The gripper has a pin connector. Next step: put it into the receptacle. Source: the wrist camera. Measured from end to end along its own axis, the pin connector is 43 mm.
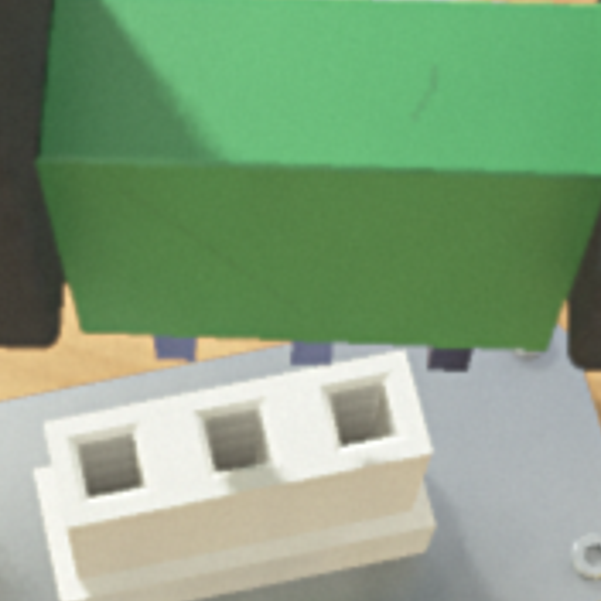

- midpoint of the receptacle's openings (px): (237, 437)
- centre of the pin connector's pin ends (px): (312, 347)
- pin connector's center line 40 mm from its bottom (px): (323, 102)
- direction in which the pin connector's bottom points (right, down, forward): [0.04, 0.28, 0.96]
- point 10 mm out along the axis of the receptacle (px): (240, 394)
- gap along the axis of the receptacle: 8.3 mm
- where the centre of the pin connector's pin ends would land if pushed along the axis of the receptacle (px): (306, 385)
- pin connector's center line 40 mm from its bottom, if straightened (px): (349, 94)

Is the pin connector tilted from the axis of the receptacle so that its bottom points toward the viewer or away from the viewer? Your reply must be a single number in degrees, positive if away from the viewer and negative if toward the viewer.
1

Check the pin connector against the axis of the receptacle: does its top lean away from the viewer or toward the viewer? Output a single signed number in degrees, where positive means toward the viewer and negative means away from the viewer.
1

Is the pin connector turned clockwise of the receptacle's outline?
Yes.

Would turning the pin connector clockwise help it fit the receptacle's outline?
No.

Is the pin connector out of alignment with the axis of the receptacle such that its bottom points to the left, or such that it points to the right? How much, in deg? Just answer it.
right, 2°

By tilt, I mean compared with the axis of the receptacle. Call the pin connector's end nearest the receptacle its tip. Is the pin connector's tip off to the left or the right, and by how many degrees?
The right, 2°

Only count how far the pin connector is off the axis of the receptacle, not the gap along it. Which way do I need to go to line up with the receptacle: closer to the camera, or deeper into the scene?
Closer to the camera.

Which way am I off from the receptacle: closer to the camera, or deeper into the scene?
Deeper into the scene.
